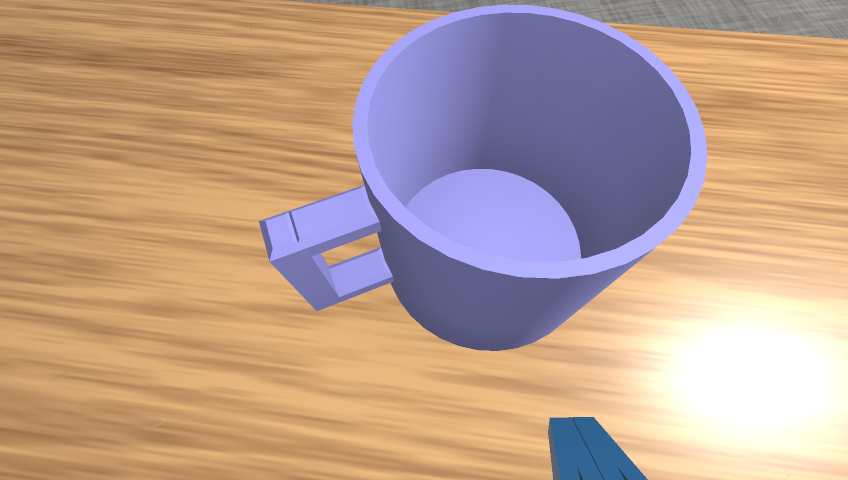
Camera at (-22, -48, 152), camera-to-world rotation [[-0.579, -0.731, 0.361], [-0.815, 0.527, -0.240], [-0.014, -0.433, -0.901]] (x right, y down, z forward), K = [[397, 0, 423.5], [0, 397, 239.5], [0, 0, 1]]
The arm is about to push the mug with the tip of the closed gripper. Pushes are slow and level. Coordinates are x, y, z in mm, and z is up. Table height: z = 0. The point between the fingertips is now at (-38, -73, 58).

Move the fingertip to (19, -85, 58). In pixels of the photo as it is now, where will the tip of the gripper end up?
(454, 208)

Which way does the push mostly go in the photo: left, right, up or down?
up

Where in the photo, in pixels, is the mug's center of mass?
(481, 216)

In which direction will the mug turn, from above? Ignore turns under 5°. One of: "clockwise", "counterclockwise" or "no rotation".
clockwise
